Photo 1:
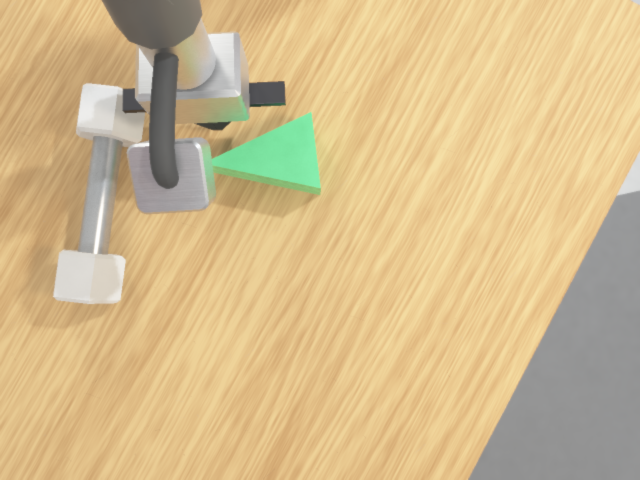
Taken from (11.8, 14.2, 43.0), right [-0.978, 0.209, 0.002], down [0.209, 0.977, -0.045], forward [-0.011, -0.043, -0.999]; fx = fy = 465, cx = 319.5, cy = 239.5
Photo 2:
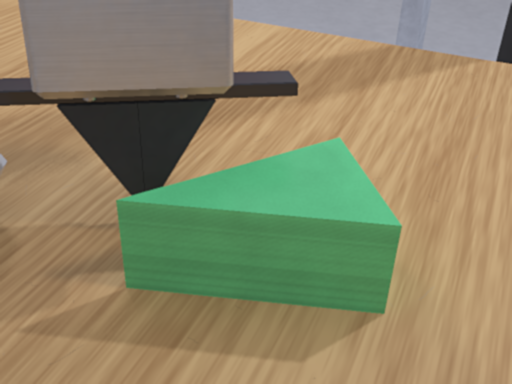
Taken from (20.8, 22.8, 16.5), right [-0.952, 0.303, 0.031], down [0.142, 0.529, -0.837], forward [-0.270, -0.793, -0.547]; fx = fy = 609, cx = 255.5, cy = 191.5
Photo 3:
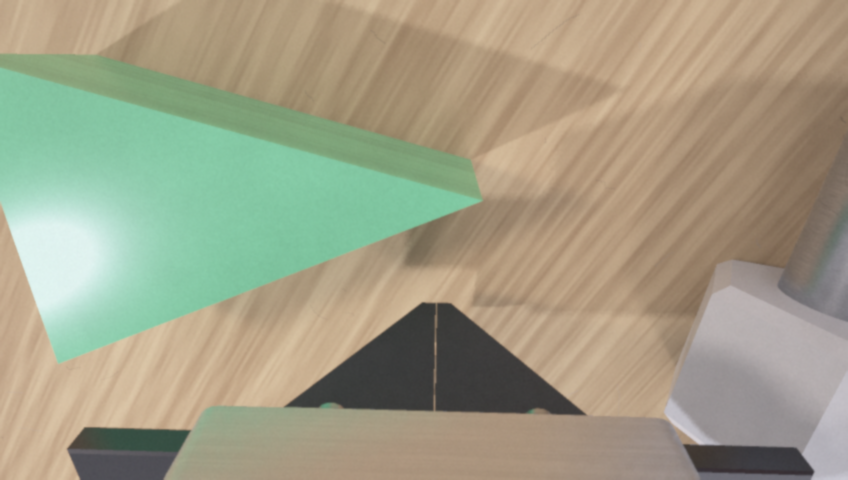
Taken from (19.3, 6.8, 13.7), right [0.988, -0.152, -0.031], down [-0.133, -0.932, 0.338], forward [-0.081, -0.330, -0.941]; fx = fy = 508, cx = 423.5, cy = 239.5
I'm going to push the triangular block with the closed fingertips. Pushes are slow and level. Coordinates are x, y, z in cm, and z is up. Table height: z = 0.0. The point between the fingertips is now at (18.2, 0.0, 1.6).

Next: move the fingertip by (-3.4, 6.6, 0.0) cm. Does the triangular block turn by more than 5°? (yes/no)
yes
